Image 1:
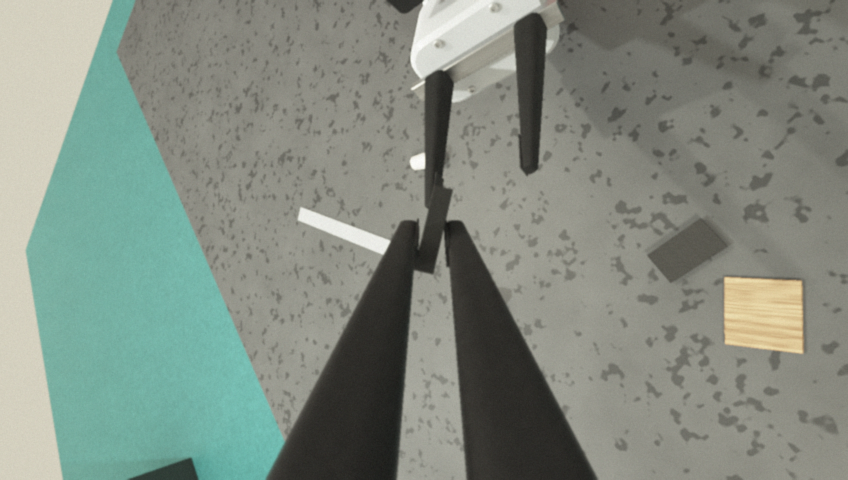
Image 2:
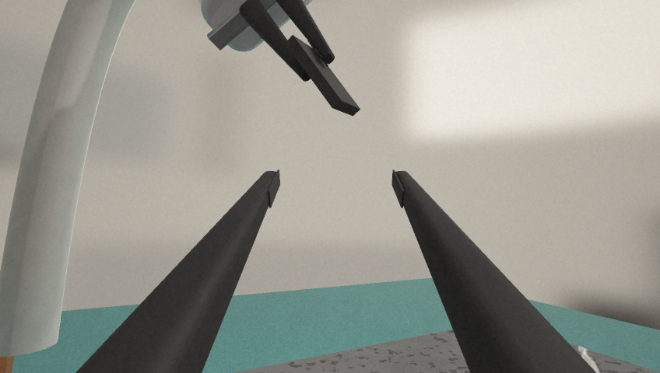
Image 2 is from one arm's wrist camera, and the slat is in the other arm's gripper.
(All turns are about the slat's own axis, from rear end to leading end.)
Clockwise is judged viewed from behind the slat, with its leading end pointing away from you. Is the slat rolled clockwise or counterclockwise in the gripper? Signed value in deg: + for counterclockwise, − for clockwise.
-13.2
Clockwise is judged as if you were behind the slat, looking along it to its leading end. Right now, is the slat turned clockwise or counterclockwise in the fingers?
Clockwise
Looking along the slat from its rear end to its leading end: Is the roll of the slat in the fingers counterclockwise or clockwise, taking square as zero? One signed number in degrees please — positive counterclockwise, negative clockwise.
-13.2
